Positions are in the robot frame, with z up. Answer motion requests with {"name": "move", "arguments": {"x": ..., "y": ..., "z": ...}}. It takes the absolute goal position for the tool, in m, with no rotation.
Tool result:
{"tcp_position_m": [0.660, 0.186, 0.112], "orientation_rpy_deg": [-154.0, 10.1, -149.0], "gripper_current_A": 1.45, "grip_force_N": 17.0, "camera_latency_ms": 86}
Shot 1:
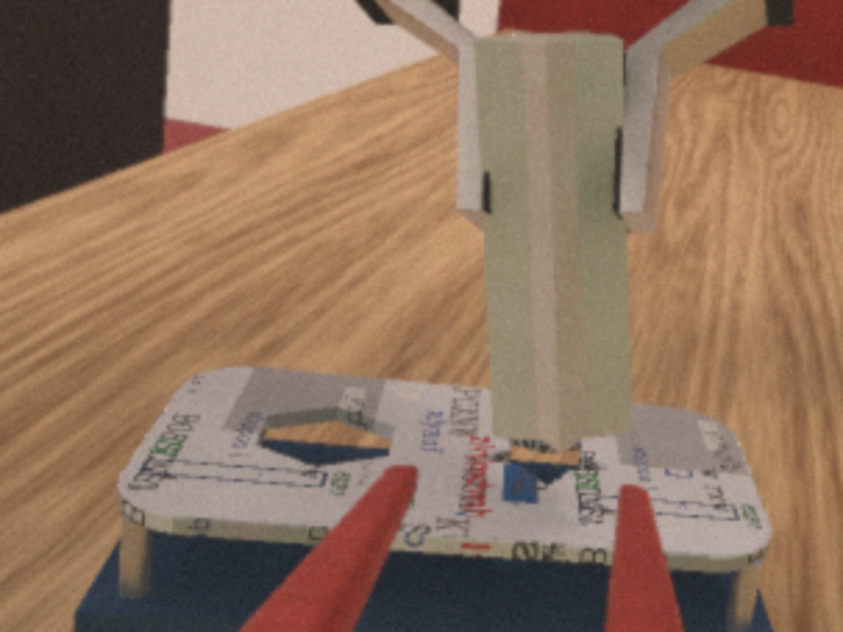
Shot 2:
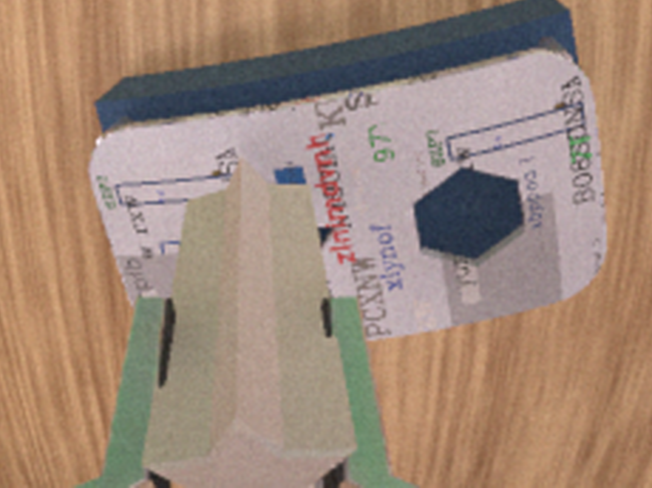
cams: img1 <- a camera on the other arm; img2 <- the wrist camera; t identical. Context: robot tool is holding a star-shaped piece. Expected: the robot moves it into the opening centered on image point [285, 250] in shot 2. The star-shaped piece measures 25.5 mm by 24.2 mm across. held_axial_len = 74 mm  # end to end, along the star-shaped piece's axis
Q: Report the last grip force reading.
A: 17.0 N
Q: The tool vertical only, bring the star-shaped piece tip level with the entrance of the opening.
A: {"name": "move", "arguments": {"x": 0.660, "y": 0.186, "z": 0.097}}
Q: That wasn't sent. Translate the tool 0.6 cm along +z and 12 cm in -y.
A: {"name": "move", "arguments": {"x": 0.660, "y": 0.066, "z": 0.118}}
